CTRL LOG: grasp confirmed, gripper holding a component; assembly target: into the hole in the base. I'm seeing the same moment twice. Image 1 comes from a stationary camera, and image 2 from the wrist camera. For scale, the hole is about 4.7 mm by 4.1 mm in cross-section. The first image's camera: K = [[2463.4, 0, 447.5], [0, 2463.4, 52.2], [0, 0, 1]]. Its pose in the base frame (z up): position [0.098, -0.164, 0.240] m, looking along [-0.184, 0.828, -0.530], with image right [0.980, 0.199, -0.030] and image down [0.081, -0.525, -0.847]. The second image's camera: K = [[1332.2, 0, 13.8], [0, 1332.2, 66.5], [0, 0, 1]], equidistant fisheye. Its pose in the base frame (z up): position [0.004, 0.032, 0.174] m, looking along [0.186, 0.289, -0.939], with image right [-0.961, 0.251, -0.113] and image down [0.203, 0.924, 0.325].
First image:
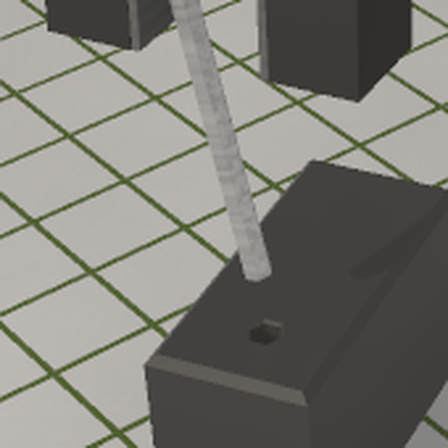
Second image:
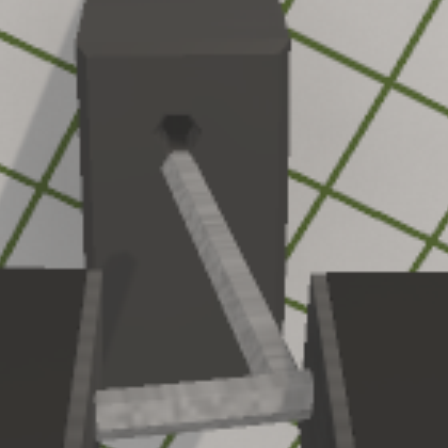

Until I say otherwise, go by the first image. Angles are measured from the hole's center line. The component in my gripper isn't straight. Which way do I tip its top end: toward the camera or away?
Toward the camera.
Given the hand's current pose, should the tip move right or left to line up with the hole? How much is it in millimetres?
0 mm
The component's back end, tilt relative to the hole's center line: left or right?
Left
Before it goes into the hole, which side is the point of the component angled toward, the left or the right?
It's angled toward the right.
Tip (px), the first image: (258, 274)
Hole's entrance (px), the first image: (265, 331)
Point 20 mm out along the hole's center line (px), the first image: (254, 211)
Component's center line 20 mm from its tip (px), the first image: (223, 144)
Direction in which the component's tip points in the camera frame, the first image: [0.20, 0.88, 0.42]
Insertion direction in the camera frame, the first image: [0.03, 0.85, 0.53]
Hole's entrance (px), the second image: (177, 133)
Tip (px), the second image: (178, 165)
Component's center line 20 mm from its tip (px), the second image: (220, 253)
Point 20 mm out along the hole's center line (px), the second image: (177, 207)
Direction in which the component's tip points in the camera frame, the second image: [-0.09, -0.35, 0.93]
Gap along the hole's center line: 10 mm
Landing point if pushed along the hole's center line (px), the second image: (178, 132)
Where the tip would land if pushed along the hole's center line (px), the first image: (263, 332)
